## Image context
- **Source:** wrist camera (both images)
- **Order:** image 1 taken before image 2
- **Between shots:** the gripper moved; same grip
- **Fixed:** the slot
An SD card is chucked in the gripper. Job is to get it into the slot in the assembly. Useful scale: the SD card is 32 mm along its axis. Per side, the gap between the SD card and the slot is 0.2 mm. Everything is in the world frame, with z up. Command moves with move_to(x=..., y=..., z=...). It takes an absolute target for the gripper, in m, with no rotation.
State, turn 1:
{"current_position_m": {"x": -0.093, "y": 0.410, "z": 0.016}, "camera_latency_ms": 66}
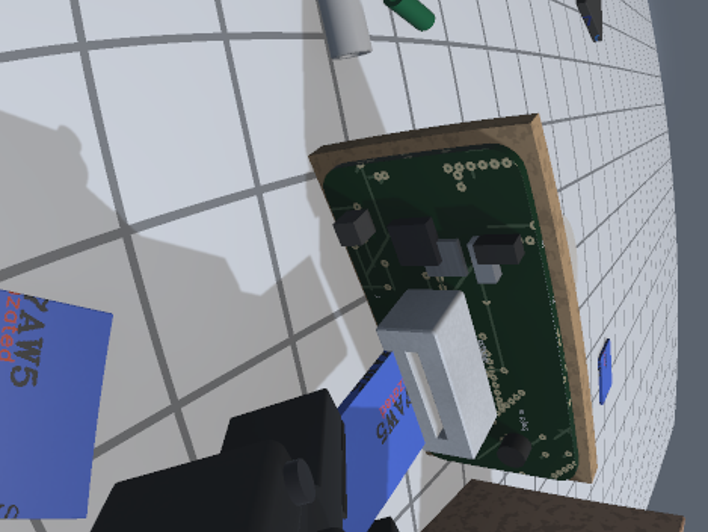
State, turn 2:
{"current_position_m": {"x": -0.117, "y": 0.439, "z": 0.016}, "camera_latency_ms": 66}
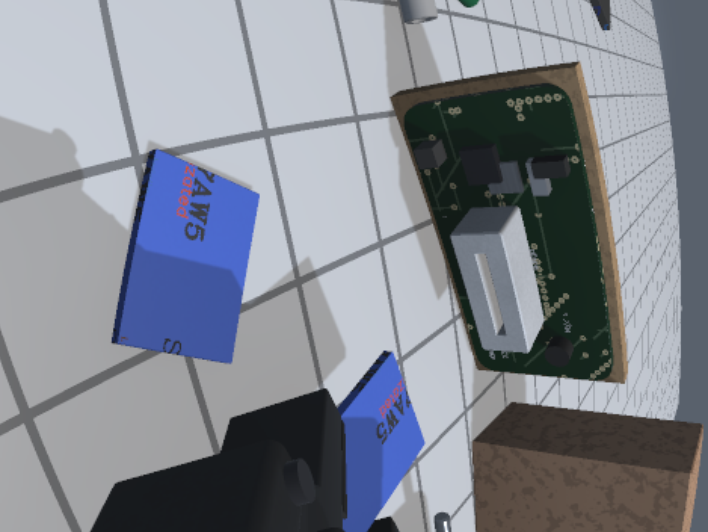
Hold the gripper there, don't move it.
move_to(x=-0.117, y=0.439, z=0.016)
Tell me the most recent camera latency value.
66 ms
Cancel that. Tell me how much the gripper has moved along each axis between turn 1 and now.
{"x": -0.024, "y": 0.029, "z": 0.000}
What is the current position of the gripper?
{"x": -0.117, "y": 0.439, "z": 0.016}
